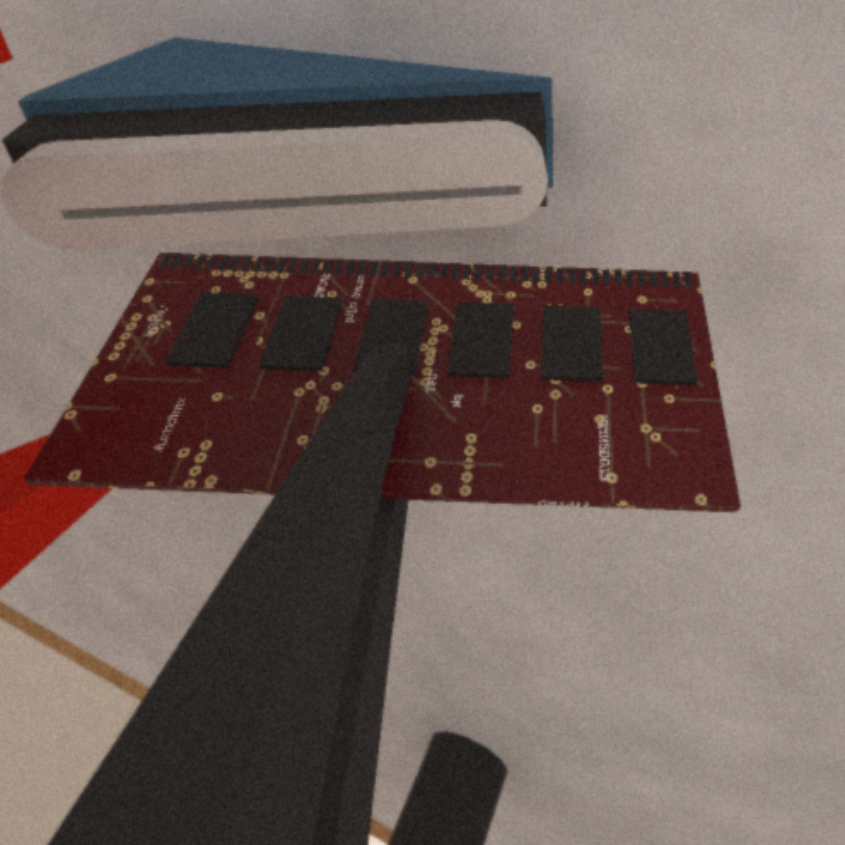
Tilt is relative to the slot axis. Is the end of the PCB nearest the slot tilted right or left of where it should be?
right
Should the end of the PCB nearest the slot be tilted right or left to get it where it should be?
left
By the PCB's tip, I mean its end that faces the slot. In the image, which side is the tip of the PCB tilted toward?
Right
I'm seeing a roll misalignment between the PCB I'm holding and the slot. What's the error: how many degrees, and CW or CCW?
2° CW
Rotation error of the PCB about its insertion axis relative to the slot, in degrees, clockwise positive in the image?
+2
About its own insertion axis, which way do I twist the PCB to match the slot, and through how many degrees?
Counterclockwise, through 2 degrees.
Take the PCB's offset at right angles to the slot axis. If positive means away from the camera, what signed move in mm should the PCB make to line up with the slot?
+13 mm
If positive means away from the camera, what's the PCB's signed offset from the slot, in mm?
-13 mm
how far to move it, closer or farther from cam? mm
farther, 13 mm
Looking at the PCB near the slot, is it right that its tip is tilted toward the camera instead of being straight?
Yes
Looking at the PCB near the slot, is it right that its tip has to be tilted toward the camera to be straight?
No
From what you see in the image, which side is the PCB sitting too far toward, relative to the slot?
The right
